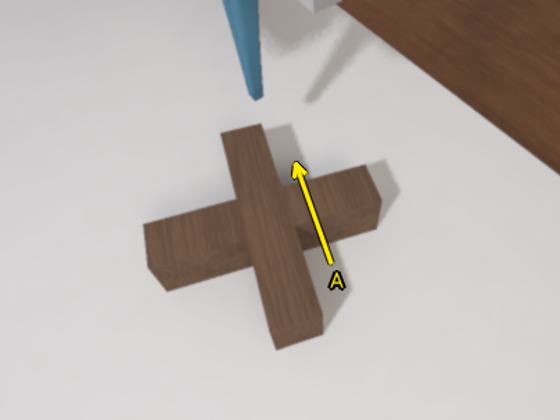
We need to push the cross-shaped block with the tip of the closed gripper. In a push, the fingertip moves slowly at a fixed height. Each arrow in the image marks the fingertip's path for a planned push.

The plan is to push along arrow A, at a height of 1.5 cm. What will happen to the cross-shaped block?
It slides, and turns counterclockwise by about 45° (seen from above).
